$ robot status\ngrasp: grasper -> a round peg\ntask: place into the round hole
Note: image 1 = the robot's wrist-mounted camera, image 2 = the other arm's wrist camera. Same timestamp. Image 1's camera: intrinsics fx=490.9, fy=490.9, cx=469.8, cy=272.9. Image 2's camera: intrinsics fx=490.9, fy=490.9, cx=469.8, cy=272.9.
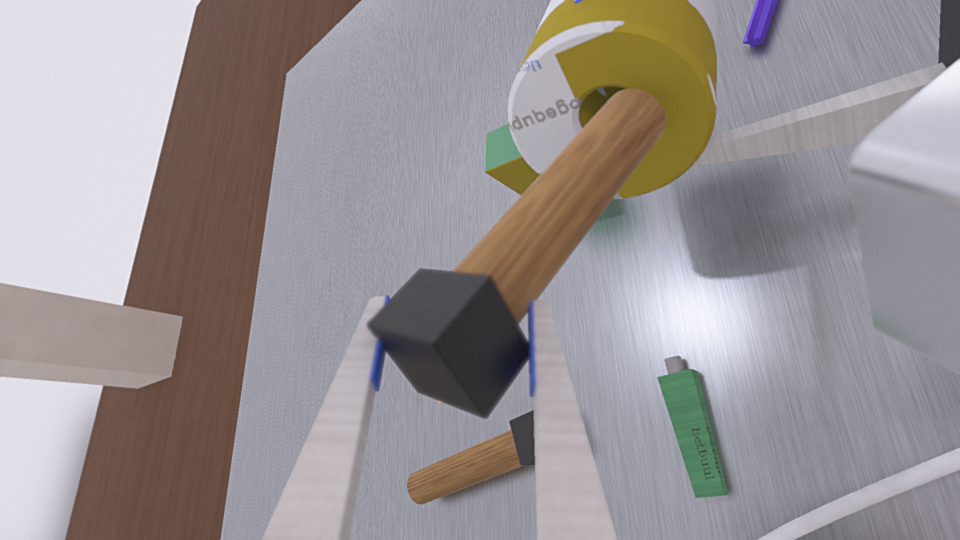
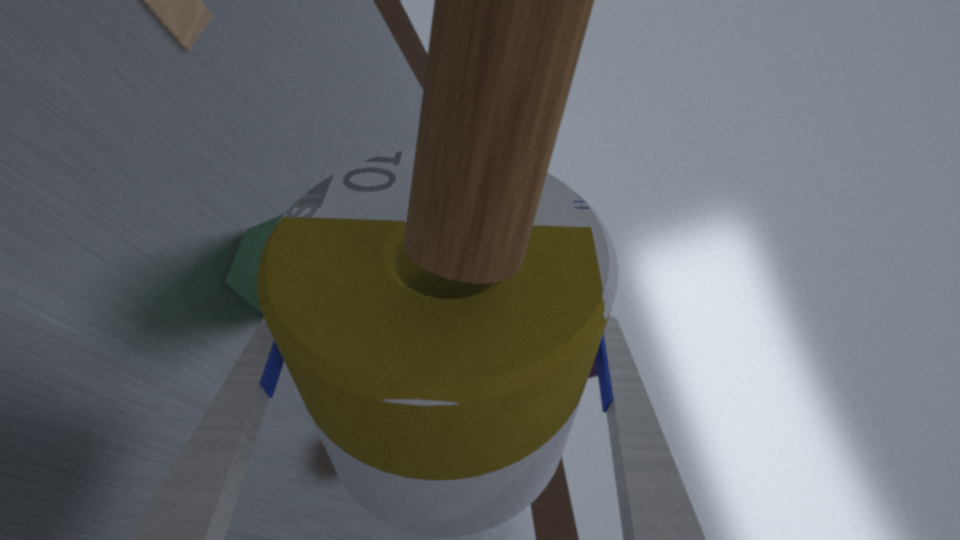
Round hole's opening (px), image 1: [609, 118]
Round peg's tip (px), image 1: [634, 118]
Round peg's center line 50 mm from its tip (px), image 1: [561, 206]
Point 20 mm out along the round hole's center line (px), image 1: [602, 153]
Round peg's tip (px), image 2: [463, 250]
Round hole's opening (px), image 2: [450, 249]
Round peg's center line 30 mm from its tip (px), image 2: [500, 67]
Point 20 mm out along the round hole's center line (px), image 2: [447, 166]
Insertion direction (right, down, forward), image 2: [-0.01, 0.69, 0.72]
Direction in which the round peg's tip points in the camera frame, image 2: [-0.18, 0.84, 0.51]
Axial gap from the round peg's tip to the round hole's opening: 10.4 mm
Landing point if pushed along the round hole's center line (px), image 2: [463, 290]
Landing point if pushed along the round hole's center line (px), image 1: [637, 101]
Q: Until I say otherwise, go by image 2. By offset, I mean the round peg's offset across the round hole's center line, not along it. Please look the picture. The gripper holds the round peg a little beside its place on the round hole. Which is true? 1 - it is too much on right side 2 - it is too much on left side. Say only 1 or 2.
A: 1
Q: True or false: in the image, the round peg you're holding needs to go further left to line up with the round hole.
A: True
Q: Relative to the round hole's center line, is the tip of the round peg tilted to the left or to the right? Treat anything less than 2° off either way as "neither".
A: Left
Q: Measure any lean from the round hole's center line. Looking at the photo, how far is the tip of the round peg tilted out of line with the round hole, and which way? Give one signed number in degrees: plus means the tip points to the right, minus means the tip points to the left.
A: -10°
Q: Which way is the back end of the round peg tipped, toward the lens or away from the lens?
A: Away from the lens
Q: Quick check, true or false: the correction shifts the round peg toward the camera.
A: False
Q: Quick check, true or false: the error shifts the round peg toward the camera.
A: True
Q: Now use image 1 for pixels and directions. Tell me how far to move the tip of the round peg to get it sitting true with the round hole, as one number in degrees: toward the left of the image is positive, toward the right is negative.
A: 18°
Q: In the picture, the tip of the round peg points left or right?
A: right
